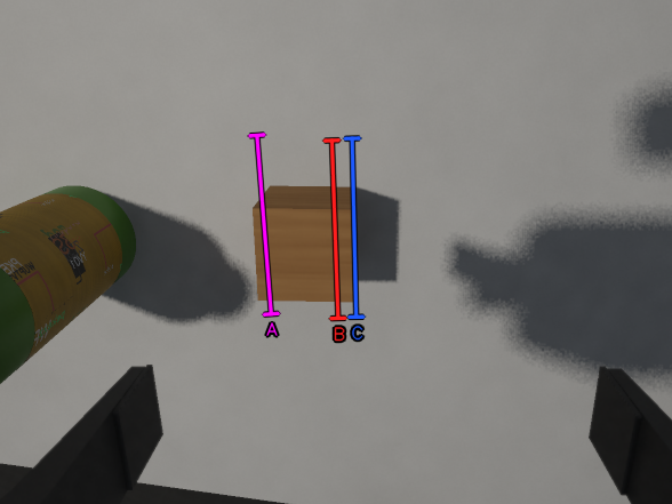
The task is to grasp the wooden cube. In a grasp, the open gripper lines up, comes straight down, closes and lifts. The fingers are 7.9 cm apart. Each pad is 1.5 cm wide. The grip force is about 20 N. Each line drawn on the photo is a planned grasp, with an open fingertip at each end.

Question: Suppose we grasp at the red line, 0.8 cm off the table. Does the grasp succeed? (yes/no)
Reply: yes
